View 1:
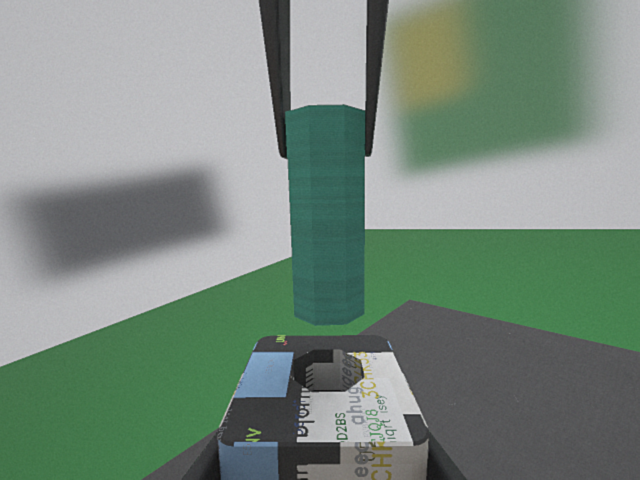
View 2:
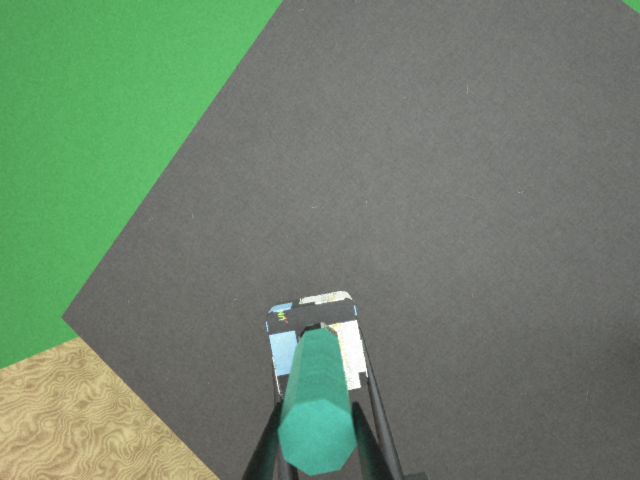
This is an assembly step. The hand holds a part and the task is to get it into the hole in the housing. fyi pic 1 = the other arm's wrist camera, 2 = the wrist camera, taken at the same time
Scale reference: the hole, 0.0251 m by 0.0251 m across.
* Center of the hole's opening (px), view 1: (327,368)
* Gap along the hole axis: 20.4 mm
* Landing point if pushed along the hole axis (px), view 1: (328,362)
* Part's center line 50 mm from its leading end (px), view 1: (325,164)
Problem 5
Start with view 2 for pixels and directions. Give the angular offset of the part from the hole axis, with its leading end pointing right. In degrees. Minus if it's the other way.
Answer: 1
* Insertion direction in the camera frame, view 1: [0.01, 0.99, 0.15]
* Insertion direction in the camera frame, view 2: [-0.01, -0.01, 1.00]
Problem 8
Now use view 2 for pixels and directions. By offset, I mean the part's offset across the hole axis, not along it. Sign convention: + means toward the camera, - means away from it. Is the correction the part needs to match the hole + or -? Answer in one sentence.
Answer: The correction is -.
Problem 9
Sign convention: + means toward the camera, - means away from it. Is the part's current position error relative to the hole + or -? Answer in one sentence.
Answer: The error is +.
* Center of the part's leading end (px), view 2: (318,350)
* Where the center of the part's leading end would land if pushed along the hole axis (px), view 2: (318,337)
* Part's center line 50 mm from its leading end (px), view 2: (317,408)
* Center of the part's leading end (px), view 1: (328,309)
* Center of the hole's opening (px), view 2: (318,343)
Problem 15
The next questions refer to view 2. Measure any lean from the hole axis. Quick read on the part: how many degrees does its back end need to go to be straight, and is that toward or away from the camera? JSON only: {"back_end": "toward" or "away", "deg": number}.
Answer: {"back_end": "toward", "deg": 2}
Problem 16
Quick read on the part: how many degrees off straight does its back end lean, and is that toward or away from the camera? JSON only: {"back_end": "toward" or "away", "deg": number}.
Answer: {"back_end": "away", "deg": 2}
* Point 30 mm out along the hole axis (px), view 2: (318,365)
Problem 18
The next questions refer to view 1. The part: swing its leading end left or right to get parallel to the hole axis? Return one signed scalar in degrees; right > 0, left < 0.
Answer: -1
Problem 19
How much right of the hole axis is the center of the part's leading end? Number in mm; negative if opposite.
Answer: 0.5
